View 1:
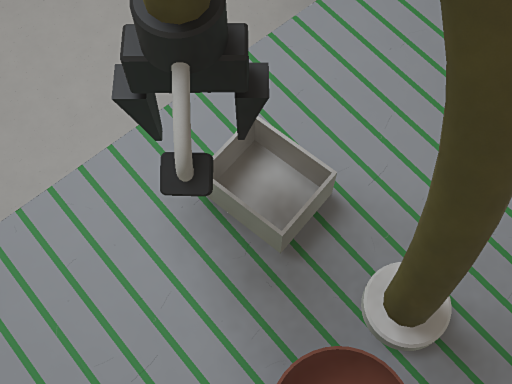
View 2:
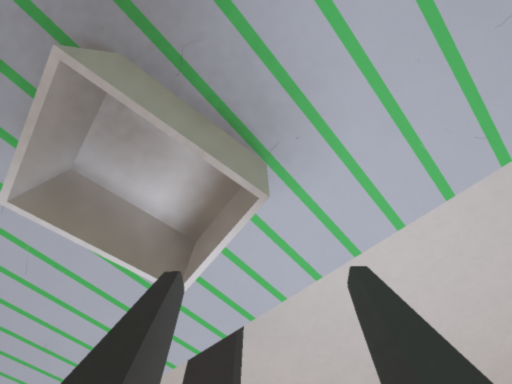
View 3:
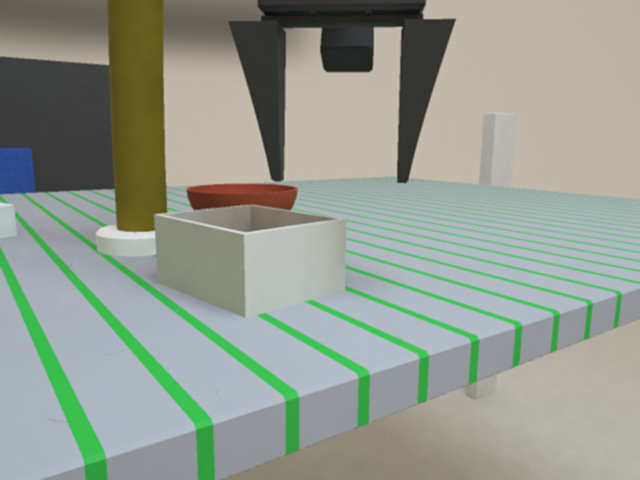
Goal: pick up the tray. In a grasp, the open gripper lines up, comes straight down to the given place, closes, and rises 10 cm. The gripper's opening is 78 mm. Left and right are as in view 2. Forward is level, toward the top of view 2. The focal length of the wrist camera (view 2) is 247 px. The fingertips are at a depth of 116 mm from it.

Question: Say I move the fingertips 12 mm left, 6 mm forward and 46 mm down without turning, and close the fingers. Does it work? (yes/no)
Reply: yes

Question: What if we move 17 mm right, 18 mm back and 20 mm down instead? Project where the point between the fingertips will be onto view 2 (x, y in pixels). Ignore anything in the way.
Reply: [293, 275]

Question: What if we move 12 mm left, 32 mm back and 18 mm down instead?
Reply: [243, 294]
